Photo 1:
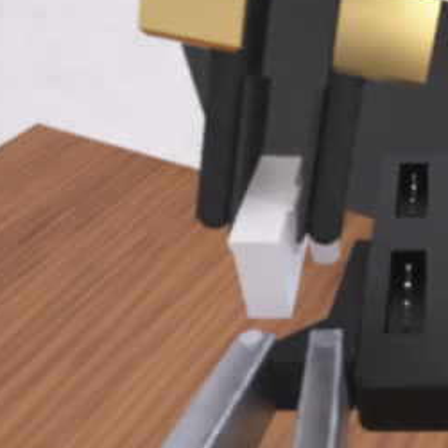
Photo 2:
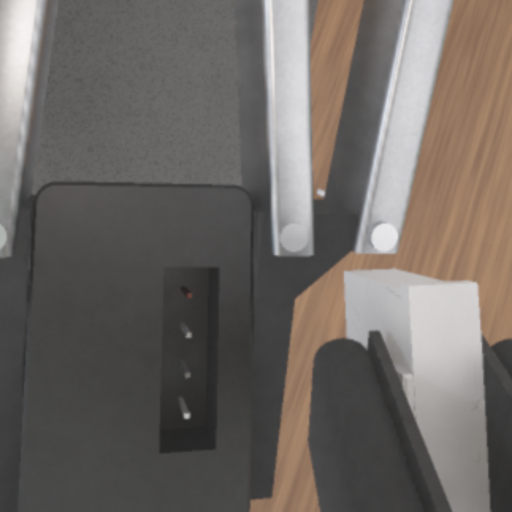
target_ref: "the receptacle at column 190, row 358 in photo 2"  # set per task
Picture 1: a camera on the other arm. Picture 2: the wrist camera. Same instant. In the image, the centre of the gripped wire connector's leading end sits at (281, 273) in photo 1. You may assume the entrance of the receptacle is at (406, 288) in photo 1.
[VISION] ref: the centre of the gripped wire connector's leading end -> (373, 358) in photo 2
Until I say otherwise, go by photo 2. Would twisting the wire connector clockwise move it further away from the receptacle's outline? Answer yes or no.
No
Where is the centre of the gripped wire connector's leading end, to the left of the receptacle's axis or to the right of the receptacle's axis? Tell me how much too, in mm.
right, 27.8 mm
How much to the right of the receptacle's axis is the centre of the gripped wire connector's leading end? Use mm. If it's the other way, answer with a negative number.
27.8
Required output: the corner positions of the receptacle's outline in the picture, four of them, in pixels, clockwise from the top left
(163, 267), (219, 266), (216, 449), (158, 453)
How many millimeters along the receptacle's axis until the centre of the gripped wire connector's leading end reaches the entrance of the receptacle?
4.9 mm
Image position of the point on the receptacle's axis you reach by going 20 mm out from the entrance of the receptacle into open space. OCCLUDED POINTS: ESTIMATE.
(217, 405)
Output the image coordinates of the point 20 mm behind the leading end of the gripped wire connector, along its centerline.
(443, 403)
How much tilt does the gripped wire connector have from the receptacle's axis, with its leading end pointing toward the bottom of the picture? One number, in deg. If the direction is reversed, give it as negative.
1
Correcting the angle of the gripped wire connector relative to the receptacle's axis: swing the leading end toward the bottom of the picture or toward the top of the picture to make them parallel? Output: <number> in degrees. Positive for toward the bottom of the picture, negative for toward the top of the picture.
-1
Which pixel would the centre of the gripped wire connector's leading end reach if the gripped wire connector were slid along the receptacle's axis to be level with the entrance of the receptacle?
(359, 350)
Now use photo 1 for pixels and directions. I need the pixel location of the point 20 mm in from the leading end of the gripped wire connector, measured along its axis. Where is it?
(269, 201)
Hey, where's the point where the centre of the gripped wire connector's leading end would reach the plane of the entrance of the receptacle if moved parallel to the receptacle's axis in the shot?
(285, 289)
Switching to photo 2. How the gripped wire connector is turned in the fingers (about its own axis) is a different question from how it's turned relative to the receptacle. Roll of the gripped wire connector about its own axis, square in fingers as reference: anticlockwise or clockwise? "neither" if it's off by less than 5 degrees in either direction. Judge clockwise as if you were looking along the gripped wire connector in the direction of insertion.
neither
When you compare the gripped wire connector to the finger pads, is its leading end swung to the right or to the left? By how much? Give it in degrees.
left, 9 degrees
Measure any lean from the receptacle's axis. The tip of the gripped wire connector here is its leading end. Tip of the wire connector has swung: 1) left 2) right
2
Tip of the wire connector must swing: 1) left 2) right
1
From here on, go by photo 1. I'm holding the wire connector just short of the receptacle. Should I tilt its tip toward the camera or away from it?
Toward the camera.
